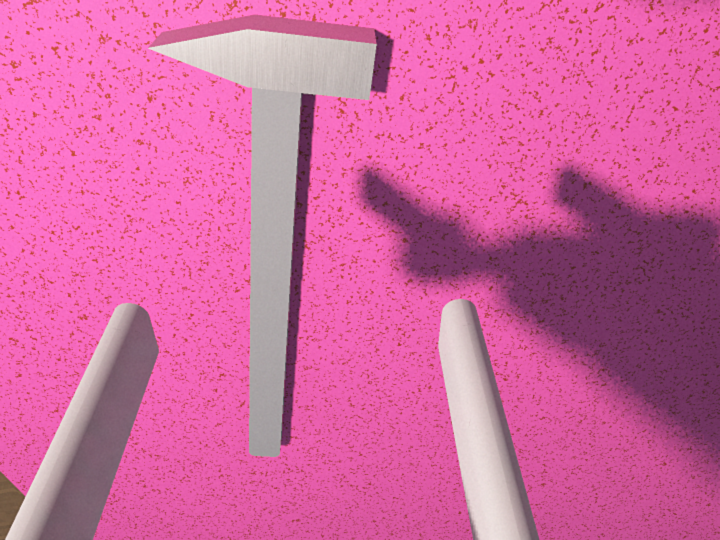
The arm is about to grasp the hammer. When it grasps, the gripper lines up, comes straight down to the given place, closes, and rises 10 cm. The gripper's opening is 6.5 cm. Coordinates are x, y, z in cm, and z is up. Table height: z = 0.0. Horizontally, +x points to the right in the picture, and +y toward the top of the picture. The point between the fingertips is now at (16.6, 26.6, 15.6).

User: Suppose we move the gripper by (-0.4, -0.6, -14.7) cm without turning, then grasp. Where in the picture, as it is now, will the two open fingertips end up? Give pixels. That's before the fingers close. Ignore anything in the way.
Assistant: (235, 110) and (385, 109)

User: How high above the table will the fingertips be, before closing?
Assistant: 0.9 cm

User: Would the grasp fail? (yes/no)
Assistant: no
